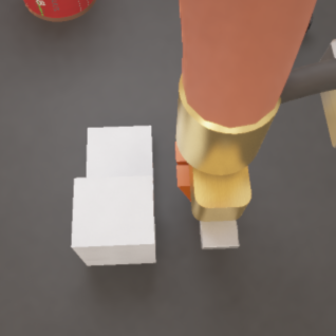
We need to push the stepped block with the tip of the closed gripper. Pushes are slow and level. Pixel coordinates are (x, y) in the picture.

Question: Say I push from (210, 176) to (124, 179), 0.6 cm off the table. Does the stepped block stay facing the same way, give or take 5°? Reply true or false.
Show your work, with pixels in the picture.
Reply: In the picture, it goes mostly left.
The center of mass is at (118, 206). Projected to the push's height, it's at (120, 213).
The push's line passes above the center of mass.
Pushing left, above the center of mass, turns it counterclockwise.
Answer: false
